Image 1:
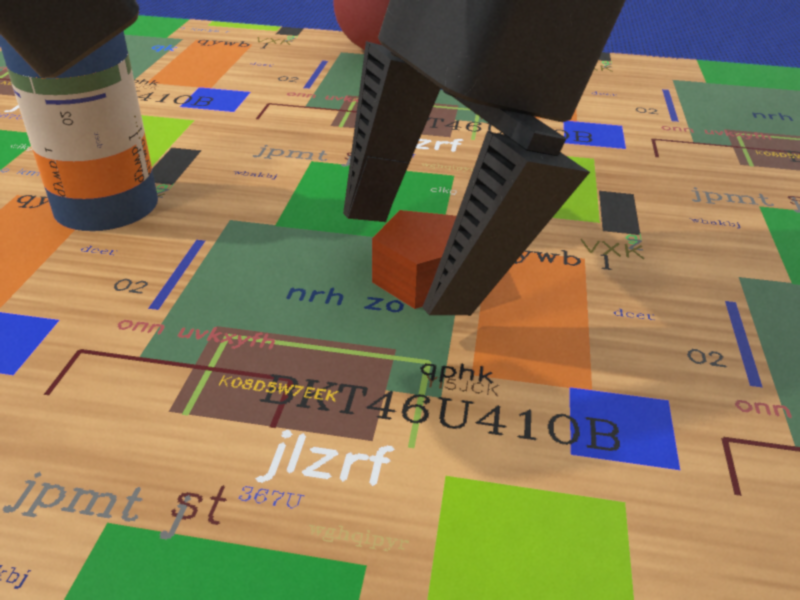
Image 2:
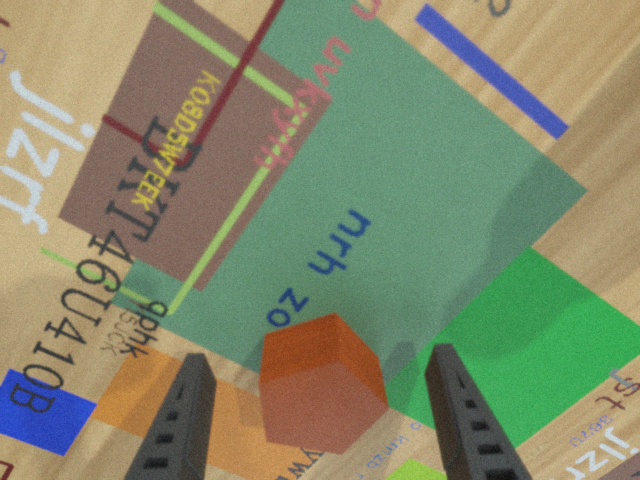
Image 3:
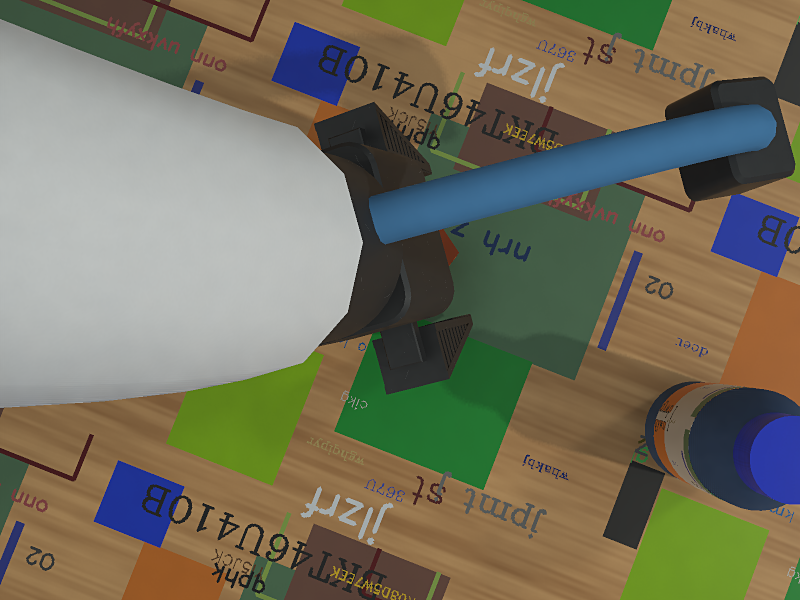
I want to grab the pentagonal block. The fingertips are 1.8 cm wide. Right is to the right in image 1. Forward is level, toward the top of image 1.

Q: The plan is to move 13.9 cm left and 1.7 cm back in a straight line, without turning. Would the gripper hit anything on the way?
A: Yes
